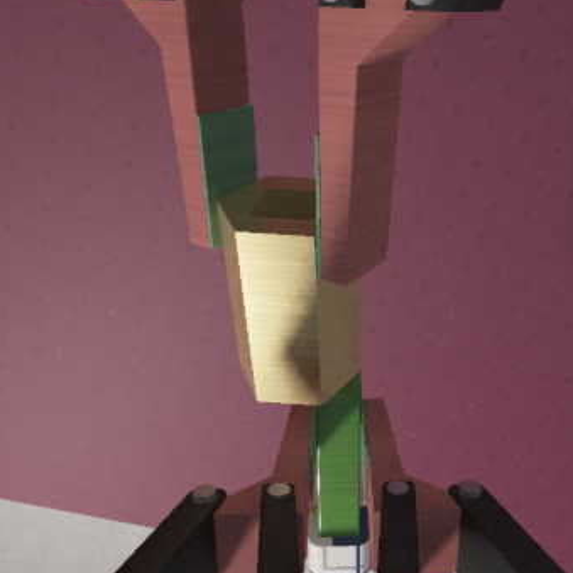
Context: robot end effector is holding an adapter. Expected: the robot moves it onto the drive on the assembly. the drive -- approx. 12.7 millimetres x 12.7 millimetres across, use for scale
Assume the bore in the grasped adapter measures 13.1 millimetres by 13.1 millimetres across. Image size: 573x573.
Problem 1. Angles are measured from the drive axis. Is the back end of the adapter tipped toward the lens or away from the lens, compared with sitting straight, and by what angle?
Toward the lens, 9°
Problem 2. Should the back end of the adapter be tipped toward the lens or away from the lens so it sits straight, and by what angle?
Away from the lens, 9°
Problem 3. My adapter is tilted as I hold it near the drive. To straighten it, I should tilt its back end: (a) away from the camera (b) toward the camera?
a
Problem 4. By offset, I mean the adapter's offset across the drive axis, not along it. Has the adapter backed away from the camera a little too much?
No
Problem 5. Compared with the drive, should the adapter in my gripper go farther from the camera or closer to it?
It should go farther from the camera.
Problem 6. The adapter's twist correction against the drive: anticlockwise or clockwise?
The twist correction is anticlockwise.
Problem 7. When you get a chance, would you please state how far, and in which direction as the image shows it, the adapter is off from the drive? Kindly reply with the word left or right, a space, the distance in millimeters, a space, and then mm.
left 10 mm
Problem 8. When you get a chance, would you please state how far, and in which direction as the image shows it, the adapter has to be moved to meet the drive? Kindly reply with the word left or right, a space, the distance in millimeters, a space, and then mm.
right 10 mm
